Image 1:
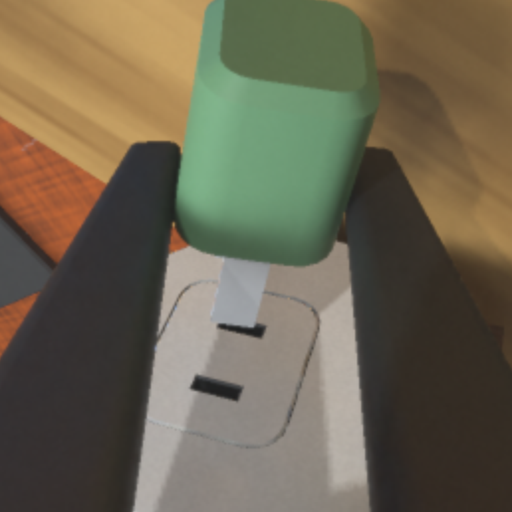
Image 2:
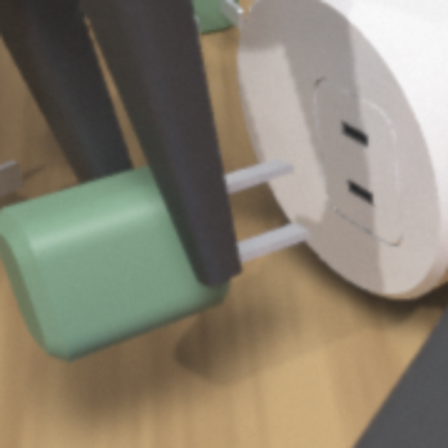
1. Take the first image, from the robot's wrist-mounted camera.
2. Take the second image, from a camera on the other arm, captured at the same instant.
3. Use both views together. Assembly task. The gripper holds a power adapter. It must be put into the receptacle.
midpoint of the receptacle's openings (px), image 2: (357, 163)
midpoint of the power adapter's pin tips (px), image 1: (233, 289)
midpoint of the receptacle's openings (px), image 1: (229, 356)

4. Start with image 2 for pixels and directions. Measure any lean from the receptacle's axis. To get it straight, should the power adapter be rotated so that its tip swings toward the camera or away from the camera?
Away from the camera

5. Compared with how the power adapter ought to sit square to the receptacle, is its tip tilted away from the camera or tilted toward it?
Toward it
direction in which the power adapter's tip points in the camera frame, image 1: [-0.16, 0.76, 0.62]
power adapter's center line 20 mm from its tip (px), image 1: (256, 192)
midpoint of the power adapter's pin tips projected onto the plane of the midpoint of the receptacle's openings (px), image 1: (234, 348)
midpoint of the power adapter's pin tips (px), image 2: (295, 197)

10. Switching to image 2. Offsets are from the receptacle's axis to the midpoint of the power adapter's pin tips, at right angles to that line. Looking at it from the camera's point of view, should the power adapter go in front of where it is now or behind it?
front

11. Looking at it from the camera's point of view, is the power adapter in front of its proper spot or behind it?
behind
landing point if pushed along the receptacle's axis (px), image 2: (357, 171)

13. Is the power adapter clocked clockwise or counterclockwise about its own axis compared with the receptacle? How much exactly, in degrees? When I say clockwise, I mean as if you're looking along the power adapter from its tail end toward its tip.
counterclockwise, 16°
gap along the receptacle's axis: 13 mm
